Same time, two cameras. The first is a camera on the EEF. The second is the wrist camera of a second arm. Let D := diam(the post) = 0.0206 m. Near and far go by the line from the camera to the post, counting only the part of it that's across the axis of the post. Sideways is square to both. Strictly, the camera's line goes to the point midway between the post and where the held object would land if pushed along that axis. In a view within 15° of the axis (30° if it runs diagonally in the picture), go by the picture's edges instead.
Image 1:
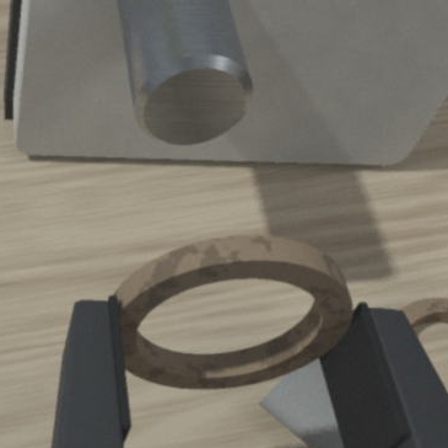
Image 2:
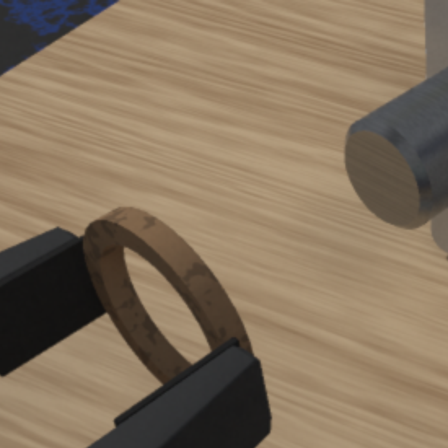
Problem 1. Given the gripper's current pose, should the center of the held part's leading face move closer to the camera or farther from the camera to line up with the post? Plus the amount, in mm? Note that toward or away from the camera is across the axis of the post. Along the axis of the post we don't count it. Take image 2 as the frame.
Closer, 2.2 mm
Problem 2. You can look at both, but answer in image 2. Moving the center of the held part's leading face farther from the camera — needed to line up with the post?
No
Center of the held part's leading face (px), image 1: [221, 307]
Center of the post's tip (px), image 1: [194, 108]
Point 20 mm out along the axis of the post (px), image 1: [212, 192]
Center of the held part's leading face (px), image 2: [180, 307]
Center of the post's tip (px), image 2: [381, 179]
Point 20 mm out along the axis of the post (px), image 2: [294, 235]
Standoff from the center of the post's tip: 41.9 mm
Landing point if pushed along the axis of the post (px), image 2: [374, 182]
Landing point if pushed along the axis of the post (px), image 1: [182, 114]
